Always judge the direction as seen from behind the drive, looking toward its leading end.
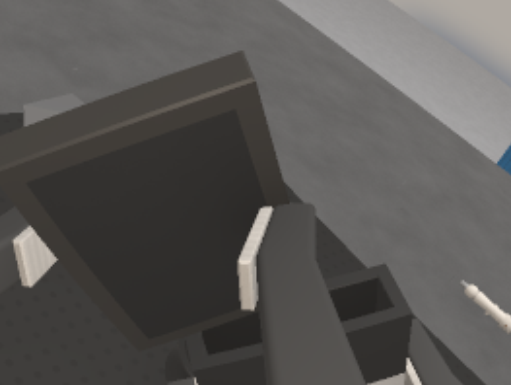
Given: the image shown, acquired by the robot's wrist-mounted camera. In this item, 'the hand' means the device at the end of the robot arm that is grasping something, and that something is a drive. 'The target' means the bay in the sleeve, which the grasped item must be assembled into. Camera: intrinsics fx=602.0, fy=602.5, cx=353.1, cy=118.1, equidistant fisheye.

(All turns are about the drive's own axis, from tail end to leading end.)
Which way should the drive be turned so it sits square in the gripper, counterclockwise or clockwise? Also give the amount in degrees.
clockwise, 23°
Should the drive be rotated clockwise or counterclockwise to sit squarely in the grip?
clockwise
